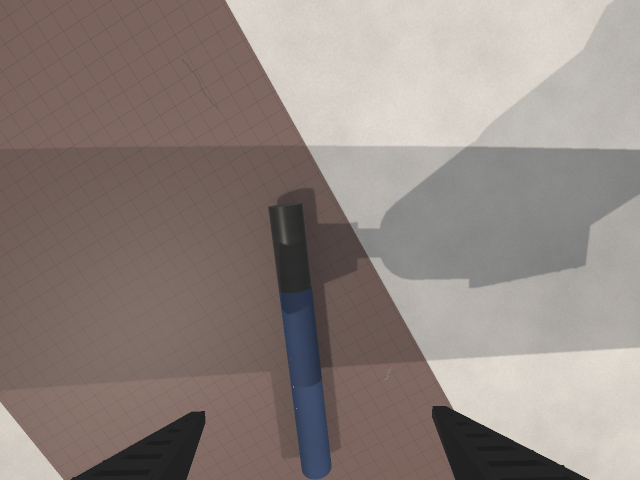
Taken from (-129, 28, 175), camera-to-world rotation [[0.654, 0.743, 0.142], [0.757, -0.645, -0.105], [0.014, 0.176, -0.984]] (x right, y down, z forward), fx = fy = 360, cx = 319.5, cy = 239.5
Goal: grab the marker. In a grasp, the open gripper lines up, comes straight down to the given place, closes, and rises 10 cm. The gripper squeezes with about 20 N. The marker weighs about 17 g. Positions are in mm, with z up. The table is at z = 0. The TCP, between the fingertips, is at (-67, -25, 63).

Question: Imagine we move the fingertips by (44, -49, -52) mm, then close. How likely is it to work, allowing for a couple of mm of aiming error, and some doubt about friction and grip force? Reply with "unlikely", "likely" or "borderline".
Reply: borderline

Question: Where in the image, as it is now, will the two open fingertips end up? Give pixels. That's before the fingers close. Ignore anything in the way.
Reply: (226, 462) and (377, 459)

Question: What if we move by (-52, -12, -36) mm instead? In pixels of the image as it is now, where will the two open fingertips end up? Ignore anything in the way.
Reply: (125, 297) and (310, 293)

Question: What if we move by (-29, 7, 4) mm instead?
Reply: (154, 351) and (397, 346)

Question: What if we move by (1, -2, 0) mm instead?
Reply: (203, 423) and (430, 418)

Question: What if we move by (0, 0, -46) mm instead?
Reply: (234, 352) and (401, 348)

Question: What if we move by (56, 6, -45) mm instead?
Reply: (321, 424) and (481, 420)

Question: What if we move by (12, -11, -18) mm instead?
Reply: (219, 423) and (415, 419)
